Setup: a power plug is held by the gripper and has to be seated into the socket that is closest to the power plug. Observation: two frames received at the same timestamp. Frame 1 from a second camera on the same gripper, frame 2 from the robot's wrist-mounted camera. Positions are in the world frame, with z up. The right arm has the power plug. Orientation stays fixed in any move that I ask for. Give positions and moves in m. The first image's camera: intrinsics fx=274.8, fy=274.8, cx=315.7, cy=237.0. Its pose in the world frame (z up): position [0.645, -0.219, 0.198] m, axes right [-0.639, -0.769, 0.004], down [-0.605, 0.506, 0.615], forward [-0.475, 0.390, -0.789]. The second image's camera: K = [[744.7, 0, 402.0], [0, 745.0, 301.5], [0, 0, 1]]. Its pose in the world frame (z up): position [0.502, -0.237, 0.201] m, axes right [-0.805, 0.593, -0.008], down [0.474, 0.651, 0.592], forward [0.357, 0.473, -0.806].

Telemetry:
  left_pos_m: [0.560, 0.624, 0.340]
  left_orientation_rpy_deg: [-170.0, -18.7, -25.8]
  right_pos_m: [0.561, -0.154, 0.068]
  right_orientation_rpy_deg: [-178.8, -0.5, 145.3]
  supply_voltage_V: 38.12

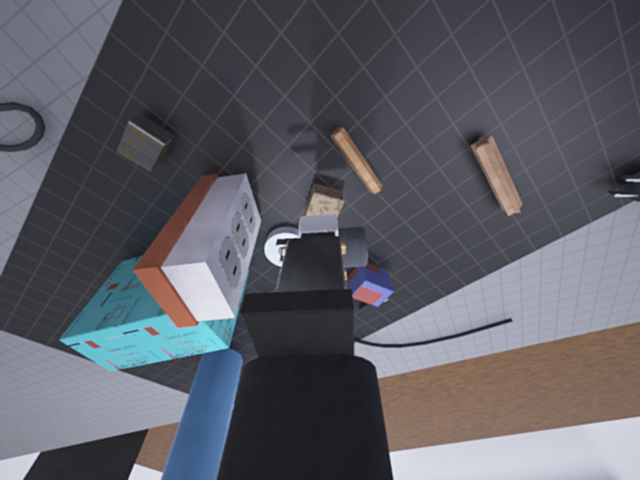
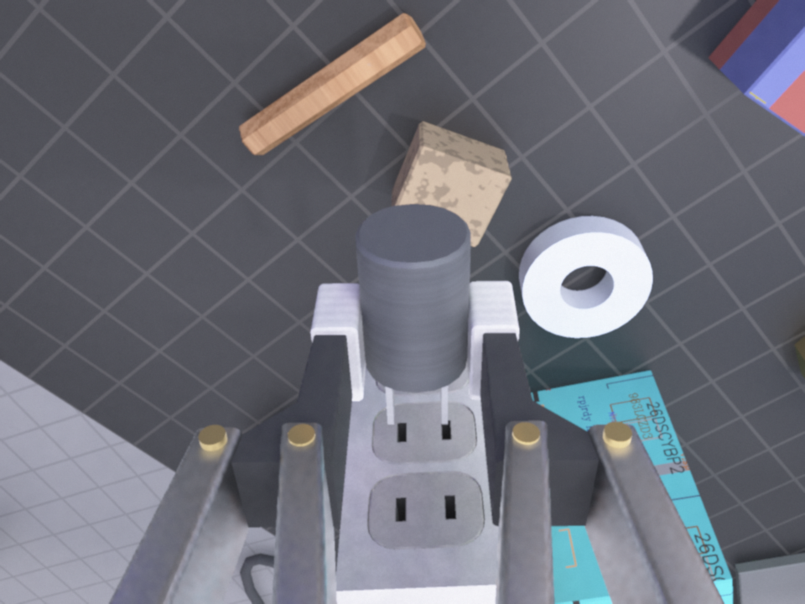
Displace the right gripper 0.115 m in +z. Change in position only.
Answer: [0.000, 0.000, 0.115]
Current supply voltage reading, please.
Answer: 38.12 V
